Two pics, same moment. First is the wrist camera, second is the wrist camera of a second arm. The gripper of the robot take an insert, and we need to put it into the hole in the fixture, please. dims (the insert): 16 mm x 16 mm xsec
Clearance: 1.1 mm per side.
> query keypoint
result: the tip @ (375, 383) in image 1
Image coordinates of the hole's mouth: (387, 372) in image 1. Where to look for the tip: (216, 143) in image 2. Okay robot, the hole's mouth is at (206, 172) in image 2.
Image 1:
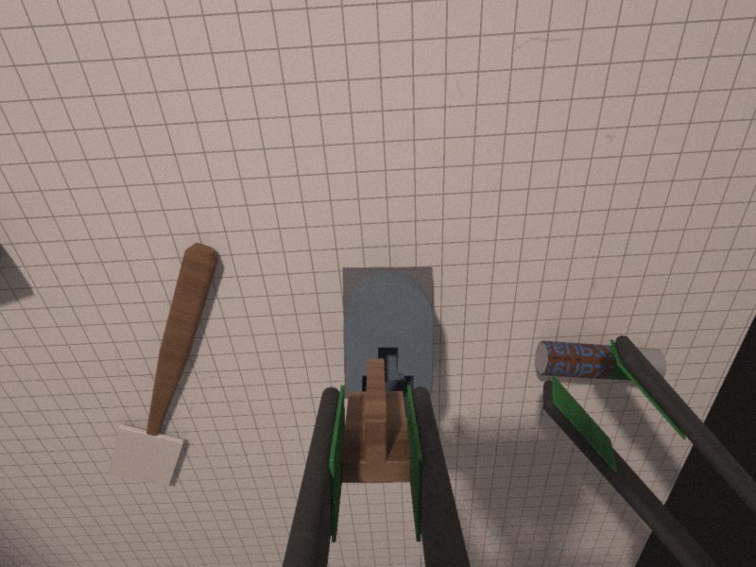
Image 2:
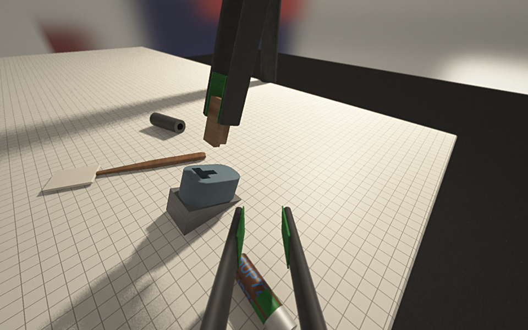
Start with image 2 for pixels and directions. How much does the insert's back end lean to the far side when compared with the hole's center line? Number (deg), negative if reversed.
-1
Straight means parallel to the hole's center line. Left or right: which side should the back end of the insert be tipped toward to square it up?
Right
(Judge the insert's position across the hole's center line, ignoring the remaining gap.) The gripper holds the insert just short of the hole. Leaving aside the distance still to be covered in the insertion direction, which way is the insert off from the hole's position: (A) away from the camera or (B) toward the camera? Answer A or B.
A
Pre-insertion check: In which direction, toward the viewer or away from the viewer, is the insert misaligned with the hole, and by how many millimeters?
Away from the viewer, 7 mm
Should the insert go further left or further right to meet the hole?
left
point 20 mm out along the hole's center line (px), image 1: (390, 395)
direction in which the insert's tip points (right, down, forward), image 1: [-0.01, -0.23, 0.97]
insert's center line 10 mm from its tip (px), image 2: (218, 131)
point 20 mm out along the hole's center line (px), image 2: (212, 150)
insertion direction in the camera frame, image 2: [-0.32, 0.89, 0.33]
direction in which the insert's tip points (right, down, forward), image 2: [-0.28, 0.89, 0.36]
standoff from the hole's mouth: 25 mm
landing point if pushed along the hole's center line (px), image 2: (209, 169)
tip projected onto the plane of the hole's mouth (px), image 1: (375, 355)
